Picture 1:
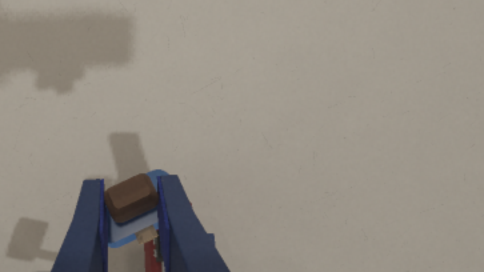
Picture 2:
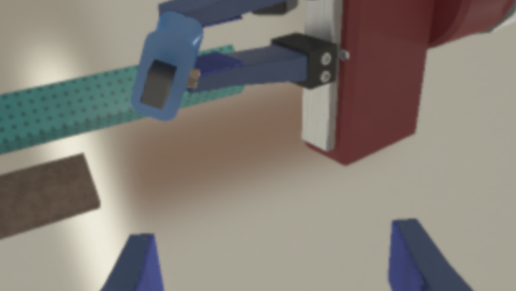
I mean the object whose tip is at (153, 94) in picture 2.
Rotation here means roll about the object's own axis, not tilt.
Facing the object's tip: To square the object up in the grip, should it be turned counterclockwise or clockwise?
counterclockwise

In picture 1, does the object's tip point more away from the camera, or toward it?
away
